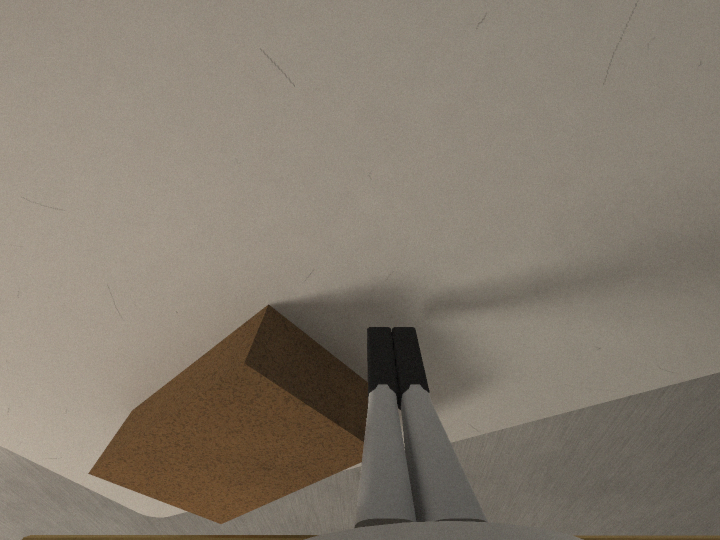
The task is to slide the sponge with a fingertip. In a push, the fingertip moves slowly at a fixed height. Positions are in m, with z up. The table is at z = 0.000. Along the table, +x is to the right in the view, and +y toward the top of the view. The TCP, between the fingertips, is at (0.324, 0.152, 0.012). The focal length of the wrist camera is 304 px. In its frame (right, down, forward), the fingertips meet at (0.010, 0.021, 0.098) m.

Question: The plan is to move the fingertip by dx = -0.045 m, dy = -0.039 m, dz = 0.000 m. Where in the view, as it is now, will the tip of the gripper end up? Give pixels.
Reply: (270, 410)

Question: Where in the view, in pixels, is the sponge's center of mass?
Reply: (241, 429)

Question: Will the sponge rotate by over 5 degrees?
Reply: No

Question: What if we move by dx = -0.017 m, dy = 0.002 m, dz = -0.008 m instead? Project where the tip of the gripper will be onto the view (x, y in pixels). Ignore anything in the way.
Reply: (338, 314)
